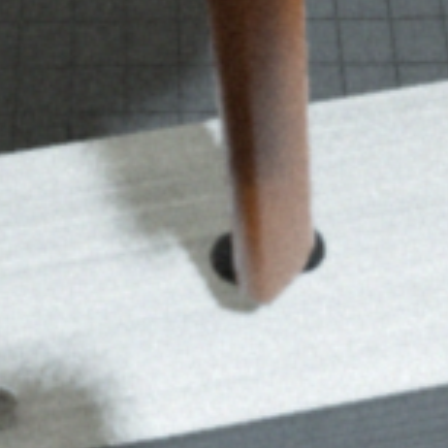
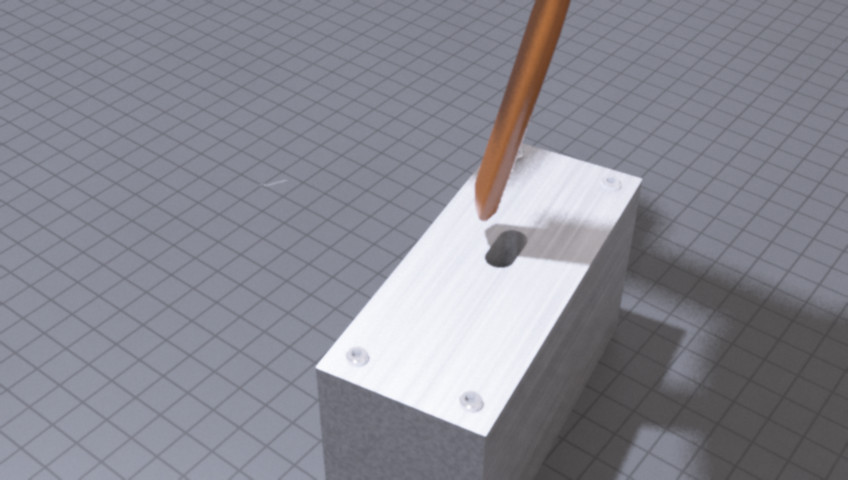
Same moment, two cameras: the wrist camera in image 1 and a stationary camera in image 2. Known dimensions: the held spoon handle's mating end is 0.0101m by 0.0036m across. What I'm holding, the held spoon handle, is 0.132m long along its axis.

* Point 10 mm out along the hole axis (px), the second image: (509, 211)
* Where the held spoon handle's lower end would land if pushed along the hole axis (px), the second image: (479, 236)
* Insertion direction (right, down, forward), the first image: [0.02, 0.60, 0.80]
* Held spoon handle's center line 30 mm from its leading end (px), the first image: (262, 86)
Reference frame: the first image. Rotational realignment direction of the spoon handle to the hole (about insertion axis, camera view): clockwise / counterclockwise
clockwise
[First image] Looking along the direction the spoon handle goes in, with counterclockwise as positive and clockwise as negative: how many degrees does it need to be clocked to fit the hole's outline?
-37°
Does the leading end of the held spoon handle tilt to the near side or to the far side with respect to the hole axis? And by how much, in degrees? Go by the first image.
Near side, 10°
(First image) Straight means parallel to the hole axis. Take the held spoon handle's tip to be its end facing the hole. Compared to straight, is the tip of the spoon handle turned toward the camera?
Yes
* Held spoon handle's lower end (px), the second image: (481, 211)
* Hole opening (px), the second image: (506, 248)
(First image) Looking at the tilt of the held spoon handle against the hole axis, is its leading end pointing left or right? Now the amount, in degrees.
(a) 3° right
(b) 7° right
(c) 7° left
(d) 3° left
b
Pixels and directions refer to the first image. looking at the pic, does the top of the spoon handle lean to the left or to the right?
left
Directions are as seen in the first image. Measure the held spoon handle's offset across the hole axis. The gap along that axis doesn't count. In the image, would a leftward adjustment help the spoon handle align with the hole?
Yes
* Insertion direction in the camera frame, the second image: [-0.01, 0.76, 0.65]
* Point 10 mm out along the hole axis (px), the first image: (273, 211)
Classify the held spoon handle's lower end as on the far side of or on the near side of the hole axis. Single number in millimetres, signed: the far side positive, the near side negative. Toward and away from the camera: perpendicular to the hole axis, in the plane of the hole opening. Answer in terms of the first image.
-6.4
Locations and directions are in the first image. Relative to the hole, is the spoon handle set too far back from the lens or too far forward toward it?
Too far forward toward the lens, 6.4 mm.
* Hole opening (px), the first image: (268, 252)
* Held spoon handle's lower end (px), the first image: (277, 284)
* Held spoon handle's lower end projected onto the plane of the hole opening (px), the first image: (273, 310)
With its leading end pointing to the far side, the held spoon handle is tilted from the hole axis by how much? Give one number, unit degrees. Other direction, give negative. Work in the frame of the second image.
+1
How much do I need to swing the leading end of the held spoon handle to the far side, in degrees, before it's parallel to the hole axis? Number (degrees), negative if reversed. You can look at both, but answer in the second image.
-1
